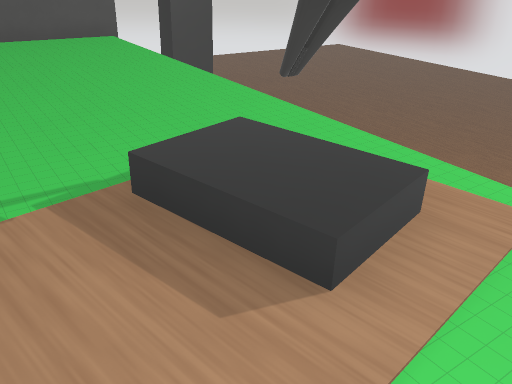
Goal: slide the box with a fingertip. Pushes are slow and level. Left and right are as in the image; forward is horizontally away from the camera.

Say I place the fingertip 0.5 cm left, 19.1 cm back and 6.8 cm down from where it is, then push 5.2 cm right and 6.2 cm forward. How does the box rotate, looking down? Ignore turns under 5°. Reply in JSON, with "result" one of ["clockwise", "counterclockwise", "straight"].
{"result": "counterclockwise"}
